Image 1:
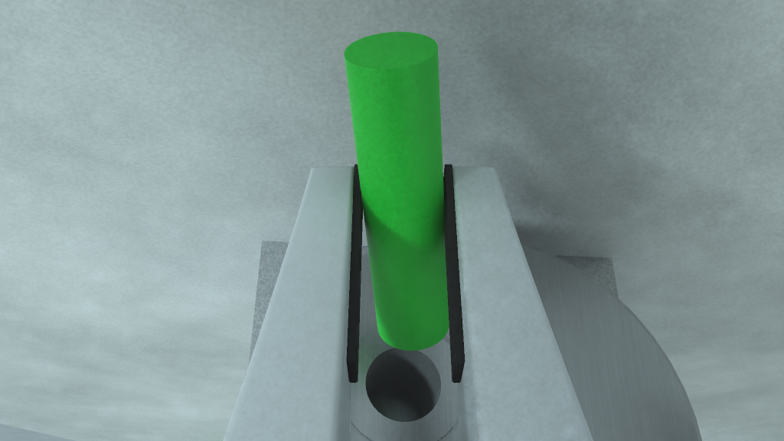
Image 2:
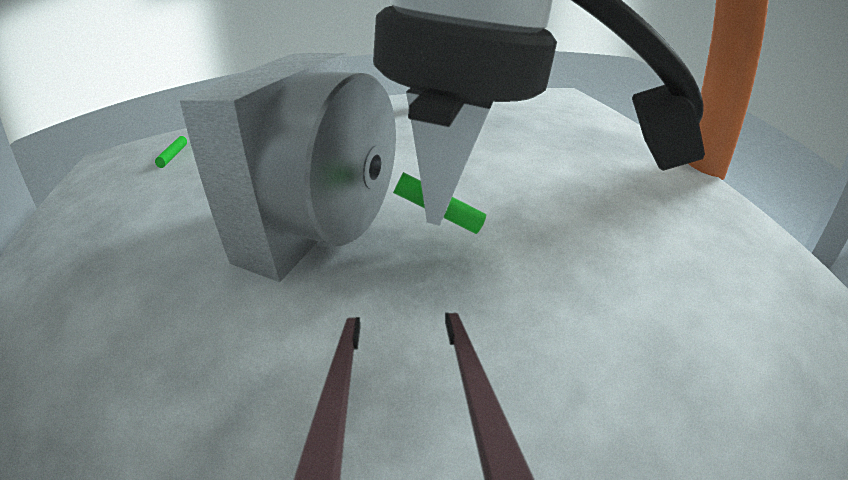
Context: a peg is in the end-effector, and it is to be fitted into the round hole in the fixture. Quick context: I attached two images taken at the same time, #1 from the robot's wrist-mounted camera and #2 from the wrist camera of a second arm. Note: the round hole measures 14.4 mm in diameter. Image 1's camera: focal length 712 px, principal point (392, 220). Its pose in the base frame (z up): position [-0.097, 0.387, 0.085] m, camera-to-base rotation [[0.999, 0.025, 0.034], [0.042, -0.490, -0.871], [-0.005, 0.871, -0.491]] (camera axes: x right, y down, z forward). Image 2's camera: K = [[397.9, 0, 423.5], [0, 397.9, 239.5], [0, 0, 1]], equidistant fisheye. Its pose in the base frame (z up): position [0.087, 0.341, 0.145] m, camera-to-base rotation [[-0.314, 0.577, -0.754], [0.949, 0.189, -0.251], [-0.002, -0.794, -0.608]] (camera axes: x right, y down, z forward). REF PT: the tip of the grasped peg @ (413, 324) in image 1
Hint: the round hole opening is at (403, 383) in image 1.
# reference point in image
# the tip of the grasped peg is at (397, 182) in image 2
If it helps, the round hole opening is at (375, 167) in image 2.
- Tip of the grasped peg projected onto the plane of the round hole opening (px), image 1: (404, 349)
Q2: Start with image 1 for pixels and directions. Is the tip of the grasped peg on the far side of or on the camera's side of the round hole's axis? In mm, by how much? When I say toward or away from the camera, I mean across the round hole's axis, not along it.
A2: Far side, 6.4 mm
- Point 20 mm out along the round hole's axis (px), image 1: (416, 348)
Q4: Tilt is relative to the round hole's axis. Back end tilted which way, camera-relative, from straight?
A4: Away from the camera.
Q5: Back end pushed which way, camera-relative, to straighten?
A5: Toward the camera.
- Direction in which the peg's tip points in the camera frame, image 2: [-0.89, -0.44, -0.12]
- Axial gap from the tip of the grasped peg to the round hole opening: 13.5 mm
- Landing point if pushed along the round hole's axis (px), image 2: (375, 178)
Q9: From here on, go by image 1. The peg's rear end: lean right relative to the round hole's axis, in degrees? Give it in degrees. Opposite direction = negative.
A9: -17
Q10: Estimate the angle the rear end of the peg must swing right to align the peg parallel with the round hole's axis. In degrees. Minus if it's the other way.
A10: 17
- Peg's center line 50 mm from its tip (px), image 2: (478, 222)
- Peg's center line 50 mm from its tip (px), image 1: (391, 59)
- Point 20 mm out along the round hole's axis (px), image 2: (408, 173)
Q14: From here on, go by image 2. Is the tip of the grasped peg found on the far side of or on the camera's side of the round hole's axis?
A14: Far side
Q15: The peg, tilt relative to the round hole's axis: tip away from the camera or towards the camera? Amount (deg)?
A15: Towards, 22°
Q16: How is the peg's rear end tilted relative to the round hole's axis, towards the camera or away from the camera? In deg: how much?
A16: Away, 22°
